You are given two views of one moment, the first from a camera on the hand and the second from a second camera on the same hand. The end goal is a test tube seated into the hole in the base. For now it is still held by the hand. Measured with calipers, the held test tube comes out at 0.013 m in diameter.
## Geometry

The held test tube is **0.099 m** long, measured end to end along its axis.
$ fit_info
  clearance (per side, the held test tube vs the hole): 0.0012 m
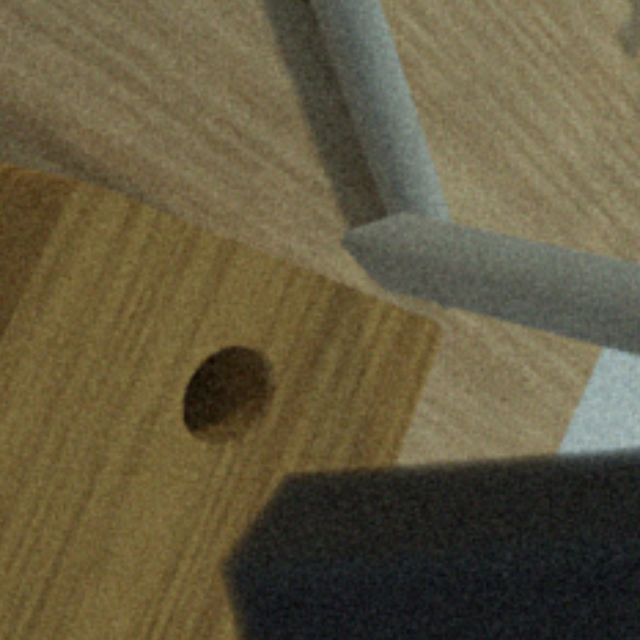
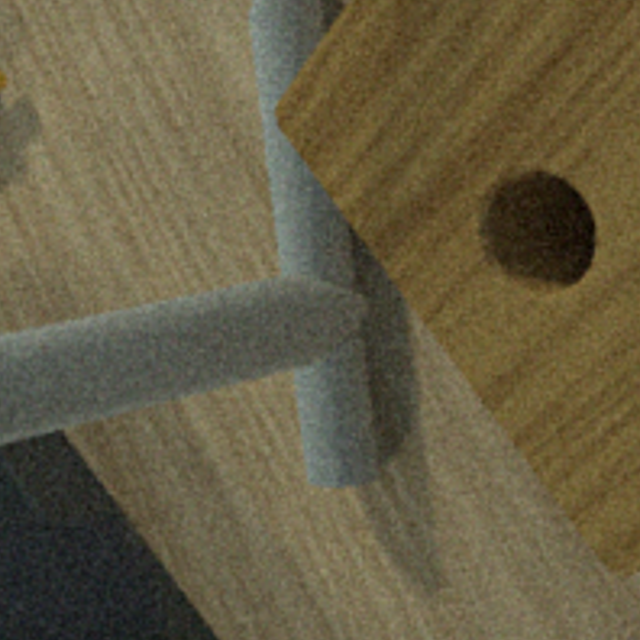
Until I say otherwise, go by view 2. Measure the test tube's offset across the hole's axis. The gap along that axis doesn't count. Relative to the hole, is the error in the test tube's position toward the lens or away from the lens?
Away from the lens
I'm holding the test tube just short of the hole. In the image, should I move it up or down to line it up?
up
